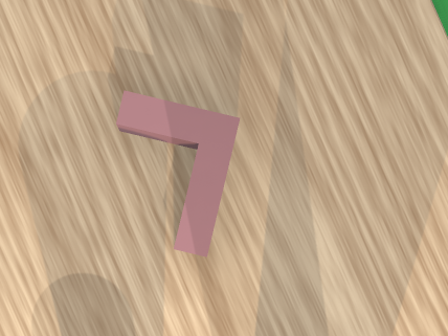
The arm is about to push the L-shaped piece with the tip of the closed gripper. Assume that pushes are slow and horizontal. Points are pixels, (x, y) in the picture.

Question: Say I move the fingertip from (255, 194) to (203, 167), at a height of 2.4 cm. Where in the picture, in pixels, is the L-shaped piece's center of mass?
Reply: (189, 161)

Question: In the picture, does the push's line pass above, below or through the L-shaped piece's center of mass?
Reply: Through it

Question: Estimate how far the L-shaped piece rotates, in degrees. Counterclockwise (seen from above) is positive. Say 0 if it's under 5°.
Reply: 0
